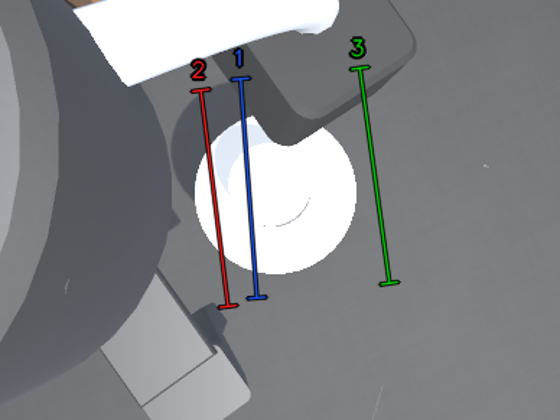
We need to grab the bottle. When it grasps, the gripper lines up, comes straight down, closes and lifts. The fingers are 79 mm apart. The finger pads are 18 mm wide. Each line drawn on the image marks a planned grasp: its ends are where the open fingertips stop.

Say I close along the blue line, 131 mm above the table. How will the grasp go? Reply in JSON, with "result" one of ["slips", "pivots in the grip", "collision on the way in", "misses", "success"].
{"result": "success"}
